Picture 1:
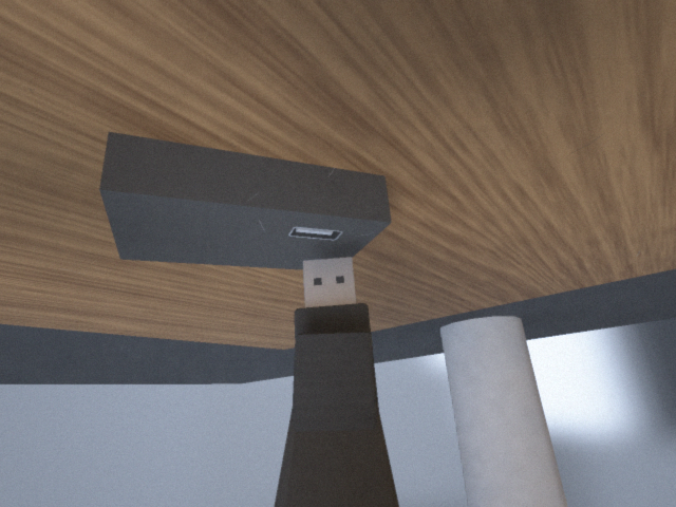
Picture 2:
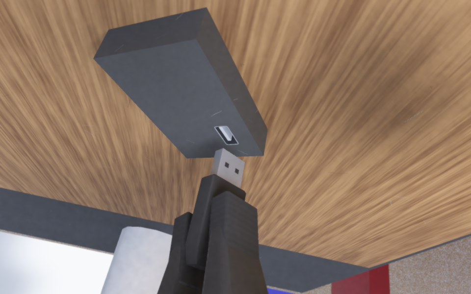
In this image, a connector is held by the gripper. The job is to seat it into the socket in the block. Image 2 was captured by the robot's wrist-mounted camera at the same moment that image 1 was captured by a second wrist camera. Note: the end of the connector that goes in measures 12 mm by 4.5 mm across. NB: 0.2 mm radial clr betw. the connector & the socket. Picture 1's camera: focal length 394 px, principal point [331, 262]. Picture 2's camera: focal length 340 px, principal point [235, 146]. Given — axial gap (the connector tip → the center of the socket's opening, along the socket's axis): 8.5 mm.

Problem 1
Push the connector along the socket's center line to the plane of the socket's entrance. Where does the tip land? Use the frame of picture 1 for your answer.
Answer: [325, 230]
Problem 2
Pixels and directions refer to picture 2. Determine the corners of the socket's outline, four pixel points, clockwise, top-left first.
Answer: [214, 127], [226, 126], [238, 143], [226, 144]
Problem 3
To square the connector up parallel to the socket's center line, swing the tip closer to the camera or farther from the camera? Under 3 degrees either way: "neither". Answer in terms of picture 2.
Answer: neither
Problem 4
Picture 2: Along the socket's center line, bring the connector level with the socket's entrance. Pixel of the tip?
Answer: [234, 137]
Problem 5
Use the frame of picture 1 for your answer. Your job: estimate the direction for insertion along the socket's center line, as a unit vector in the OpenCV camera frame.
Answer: [-0.07, -0.93, 0.35]
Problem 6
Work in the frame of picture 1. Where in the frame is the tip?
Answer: [327, 261]
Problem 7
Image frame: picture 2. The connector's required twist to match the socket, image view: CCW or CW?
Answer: CW
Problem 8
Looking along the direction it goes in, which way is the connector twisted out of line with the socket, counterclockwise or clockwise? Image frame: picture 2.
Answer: It's twisted 24° counterclockwise out of line.
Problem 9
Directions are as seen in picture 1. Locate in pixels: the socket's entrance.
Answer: [315, 233]
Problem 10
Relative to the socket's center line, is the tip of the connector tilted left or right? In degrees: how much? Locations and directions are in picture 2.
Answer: 0 degrees
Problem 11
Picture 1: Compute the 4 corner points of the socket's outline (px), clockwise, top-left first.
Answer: [295, 227], [341, 231], [334, 239], [289, 235]
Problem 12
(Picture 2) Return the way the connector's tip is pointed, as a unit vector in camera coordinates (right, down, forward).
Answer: [0.17, -0.85, 0.50]
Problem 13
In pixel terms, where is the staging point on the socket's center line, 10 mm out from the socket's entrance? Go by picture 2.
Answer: [221, 157]
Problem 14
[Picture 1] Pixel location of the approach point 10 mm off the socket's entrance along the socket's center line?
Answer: [318, 270]
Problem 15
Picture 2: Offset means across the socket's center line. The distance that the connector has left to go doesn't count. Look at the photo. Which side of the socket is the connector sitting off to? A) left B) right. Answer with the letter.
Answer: B
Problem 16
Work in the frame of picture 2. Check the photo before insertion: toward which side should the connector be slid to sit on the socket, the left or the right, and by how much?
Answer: The left, 3.1 mm
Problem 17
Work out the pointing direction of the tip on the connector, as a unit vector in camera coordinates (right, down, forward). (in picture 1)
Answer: [-0.07, -0.93, 0.35]
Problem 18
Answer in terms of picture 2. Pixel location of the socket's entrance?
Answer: [226, 135]
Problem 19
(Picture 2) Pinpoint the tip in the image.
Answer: [230, 156]
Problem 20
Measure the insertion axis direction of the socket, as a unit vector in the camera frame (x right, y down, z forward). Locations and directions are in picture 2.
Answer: [0.17, -0.85, 0.50]
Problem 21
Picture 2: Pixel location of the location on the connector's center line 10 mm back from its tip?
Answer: [225, 179]
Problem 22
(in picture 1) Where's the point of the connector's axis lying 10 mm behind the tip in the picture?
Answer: [330, 300]
